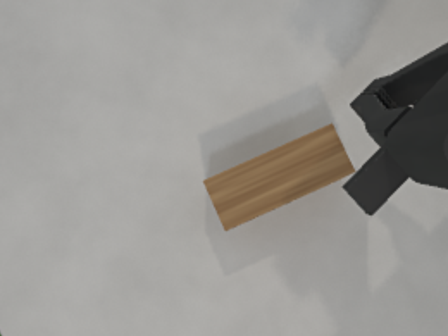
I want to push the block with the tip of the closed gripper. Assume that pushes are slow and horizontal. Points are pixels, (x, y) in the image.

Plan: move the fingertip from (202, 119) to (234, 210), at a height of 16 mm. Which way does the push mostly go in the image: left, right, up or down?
down

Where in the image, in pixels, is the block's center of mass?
(276, 180)

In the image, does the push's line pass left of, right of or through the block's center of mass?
Left of it

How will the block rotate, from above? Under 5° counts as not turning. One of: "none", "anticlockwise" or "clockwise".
anticlockwise
